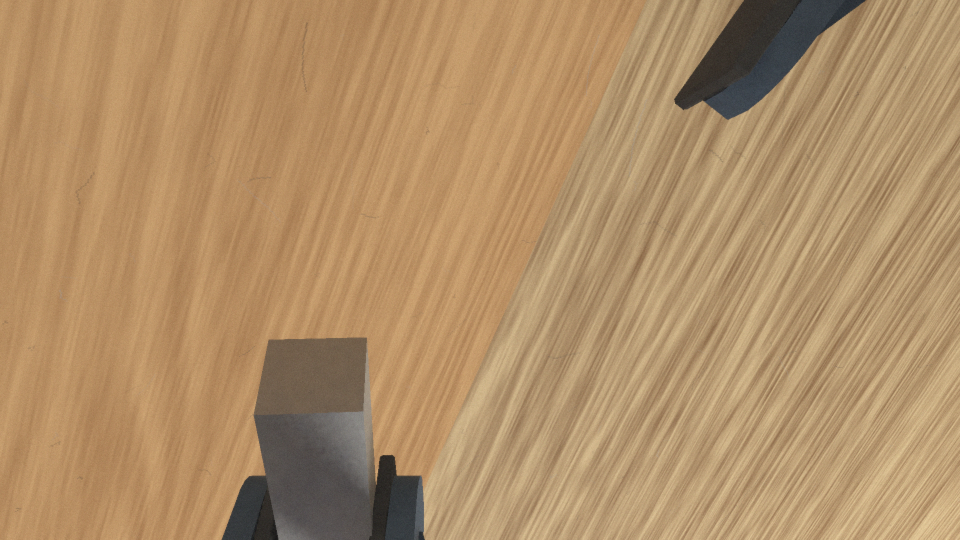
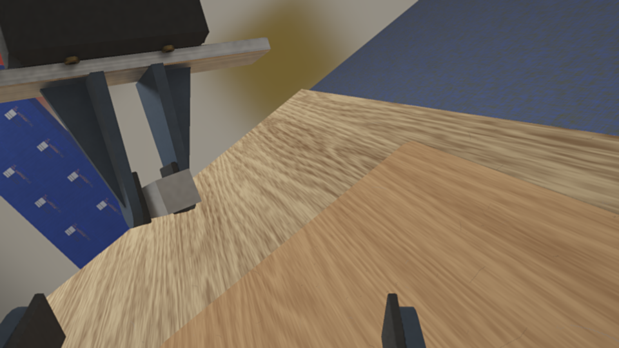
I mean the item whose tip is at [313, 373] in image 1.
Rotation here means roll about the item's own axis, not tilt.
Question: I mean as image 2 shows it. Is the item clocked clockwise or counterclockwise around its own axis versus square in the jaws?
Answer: counterclockwise
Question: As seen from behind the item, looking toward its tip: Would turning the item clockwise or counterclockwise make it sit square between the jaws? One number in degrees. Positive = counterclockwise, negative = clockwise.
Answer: 5
